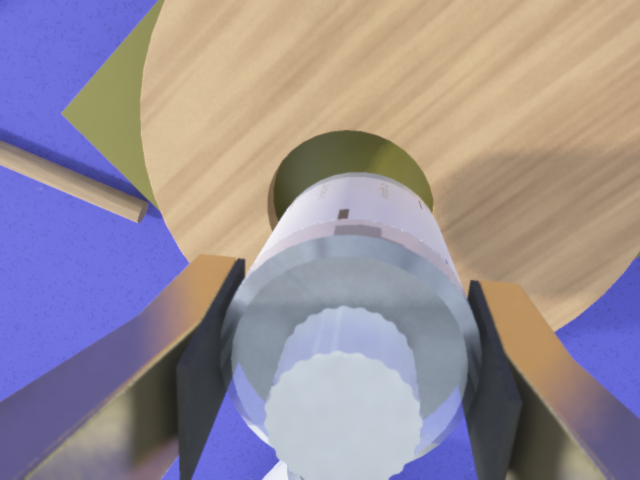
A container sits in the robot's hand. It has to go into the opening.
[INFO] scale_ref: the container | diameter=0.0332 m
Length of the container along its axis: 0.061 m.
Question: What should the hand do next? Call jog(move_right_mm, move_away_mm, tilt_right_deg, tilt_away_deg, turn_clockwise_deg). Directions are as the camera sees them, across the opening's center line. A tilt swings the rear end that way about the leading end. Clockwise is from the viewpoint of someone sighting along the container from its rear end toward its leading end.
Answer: jog(-3.9, -0.9, -2, 9, 0)
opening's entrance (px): (348, 212)
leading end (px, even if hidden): (358, 252)
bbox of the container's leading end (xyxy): [286, 181, 431, 319]
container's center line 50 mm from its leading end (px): (346, 374)
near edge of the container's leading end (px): (375, 182)
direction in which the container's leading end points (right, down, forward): [0.09, -0.27, 0.96]
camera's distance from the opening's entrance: 13.6 cm
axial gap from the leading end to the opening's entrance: 16.7 mm
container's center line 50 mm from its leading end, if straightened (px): (320, 425)
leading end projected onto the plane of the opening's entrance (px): (365, 220)
